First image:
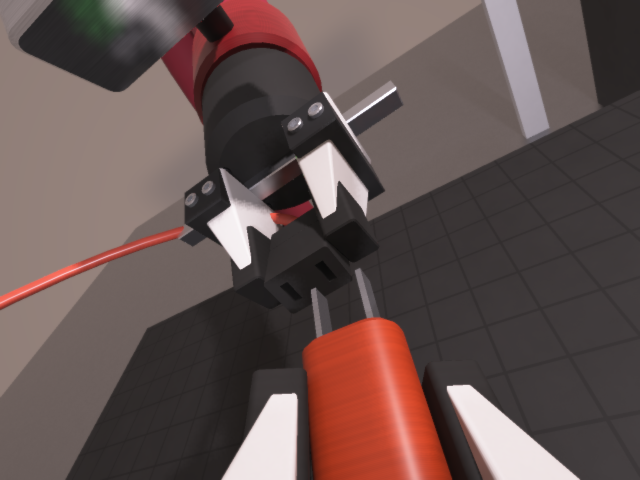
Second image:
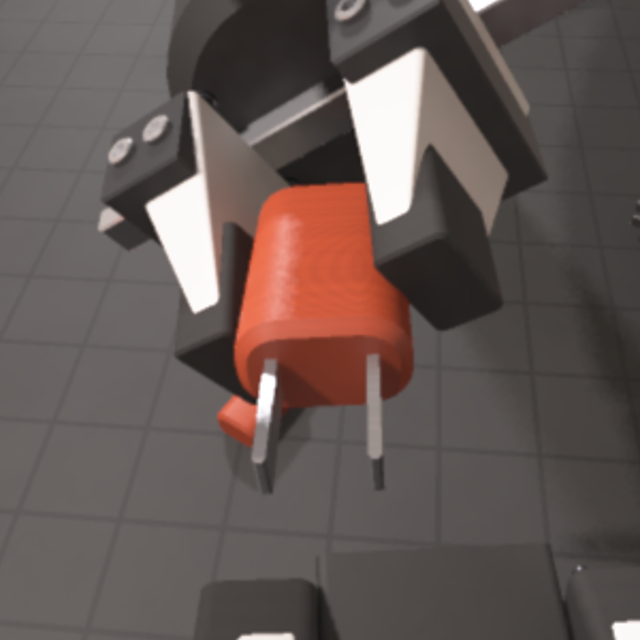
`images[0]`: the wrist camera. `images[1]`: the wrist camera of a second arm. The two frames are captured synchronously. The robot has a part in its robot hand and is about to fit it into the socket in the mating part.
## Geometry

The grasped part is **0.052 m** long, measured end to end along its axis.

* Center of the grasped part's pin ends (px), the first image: [340, 284]
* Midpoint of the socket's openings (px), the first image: [308, 282]
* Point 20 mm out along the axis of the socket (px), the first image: [309, 331]
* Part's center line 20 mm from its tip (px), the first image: [354, 355]
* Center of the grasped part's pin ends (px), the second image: [319, 476]
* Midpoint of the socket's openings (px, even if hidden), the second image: [426, 572]
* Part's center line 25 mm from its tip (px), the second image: [326, 328]
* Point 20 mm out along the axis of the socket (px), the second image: [406, 403]
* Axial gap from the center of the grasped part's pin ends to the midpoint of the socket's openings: 11 mm
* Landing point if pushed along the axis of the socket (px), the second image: [322, 574]
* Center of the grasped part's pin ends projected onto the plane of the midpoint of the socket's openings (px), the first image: [336, 261]
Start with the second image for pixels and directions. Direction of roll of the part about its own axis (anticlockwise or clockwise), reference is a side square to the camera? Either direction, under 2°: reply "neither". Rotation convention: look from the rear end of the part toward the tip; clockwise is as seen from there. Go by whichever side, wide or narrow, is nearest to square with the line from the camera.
Clockwise
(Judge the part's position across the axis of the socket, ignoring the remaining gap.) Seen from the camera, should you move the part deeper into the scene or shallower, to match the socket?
Deeper
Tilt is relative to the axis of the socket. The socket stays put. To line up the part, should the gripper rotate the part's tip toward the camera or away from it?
Rotate the tip 14° away from the camera.
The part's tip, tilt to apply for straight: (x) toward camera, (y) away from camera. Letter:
y
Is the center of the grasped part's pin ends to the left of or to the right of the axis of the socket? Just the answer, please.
Left
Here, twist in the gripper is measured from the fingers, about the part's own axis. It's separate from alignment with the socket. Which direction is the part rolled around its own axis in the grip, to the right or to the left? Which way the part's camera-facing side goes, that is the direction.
Right
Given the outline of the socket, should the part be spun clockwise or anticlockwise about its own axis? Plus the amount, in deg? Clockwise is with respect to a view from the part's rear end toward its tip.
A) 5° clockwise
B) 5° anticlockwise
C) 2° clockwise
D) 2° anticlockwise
B
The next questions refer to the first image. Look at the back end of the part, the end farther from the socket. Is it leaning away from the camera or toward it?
Away
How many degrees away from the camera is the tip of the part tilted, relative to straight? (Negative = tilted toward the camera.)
-14°
